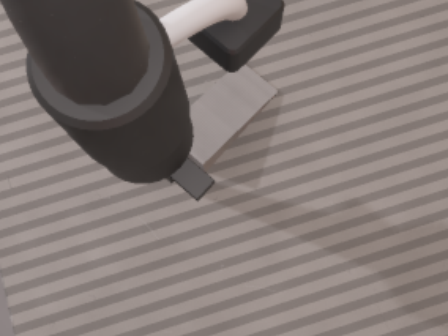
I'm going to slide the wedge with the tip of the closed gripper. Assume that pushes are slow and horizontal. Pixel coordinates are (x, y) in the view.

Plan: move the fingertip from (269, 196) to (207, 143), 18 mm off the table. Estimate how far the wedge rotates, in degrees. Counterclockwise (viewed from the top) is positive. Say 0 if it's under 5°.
-17
